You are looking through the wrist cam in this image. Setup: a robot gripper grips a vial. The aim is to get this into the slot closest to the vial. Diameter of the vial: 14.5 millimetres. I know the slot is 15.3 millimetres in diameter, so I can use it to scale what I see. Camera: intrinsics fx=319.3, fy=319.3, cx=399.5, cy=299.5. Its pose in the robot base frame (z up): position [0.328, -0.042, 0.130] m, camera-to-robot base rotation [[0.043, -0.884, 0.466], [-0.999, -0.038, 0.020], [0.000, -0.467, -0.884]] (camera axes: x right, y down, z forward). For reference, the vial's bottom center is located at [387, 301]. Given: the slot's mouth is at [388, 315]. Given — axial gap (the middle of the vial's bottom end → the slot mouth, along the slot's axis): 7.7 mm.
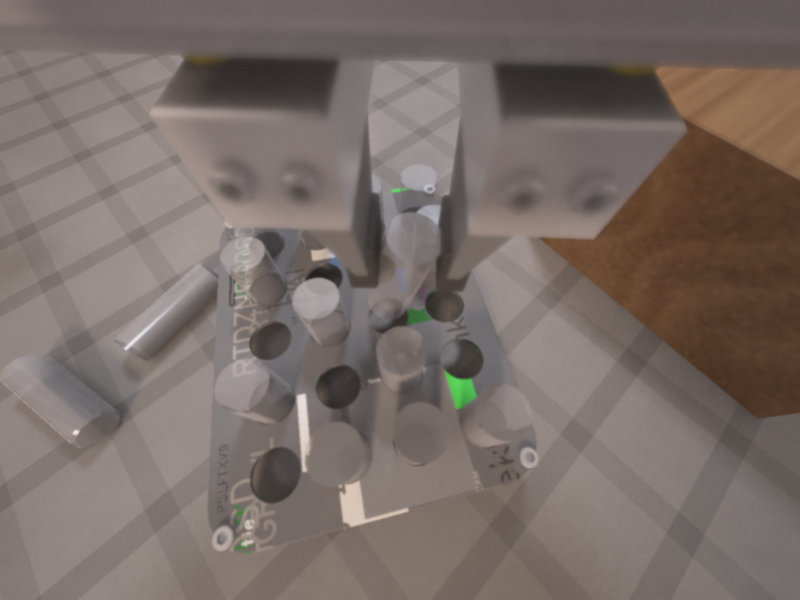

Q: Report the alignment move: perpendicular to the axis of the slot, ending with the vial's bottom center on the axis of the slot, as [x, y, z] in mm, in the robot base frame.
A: [-2.2, -0.1, 0.0]
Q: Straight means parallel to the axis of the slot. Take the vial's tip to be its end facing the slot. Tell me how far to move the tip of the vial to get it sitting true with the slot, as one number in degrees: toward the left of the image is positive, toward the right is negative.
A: -10.3°
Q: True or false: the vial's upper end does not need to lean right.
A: true
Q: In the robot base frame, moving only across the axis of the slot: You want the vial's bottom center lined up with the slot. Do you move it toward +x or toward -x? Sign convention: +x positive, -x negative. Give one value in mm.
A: -2.2
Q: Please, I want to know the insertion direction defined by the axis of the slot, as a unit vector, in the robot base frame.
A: [0.00, 0.00, -1.00]
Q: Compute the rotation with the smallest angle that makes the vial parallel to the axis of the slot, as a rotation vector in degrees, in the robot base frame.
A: [-11, 5, 0]
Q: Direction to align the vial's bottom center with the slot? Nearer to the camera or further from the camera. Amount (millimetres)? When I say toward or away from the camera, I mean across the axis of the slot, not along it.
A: nearer, 2.2 mm
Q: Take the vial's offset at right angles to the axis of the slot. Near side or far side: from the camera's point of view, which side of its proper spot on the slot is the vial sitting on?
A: Far side
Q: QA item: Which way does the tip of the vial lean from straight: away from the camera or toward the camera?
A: The tip leans 6.8° away from the camera.
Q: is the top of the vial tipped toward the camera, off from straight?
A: yes
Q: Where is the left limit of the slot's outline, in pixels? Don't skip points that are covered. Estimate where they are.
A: [368, 317]
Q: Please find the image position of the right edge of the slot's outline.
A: [408, 314]
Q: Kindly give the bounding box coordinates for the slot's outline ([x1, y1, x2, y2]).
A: [368, 298, 408, 334]
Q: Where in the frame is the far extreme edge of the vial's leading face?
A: [387, 285]
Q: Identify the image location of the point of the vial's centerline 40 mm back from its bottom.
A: [412, 243]
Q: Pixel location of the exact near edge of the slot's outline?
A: [389, 334]
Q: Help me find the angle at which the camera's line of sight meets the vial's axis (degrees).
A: 23.1°
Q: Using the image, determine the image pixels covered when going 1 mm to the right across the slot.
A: 2.6
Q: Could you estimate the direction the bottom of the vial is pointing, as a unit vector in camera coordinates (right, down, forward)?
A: [-0.19, 0.37, 0.91]
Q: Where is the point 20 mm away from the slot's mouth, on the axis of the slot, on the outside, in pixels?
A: [386, 290]
